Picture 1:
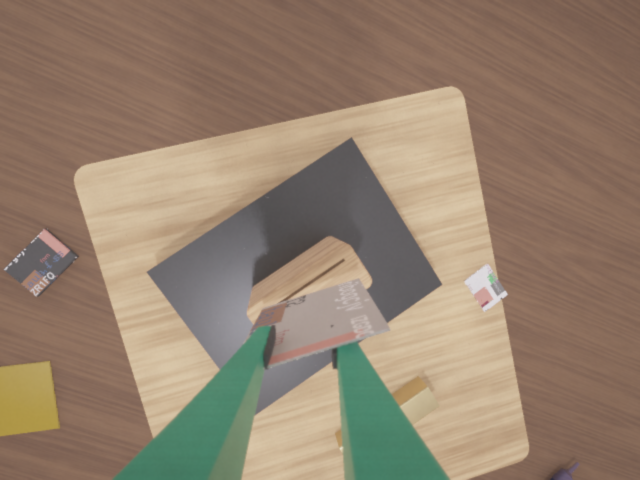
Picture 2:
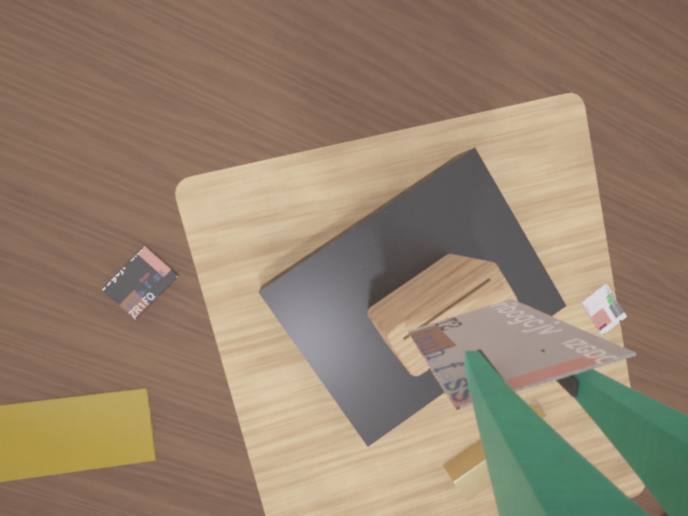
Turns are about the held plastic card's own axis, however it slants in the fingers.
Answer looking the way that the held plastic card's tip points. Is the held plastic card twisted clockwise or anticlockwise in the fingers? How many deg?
17.4° anticlockwise
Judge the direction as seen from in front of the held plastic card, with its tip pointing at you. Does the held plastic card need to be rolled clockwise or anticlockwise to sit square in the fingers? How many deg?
17.4° anticlockwise
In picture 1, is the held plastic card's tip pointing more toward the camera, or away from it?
Away
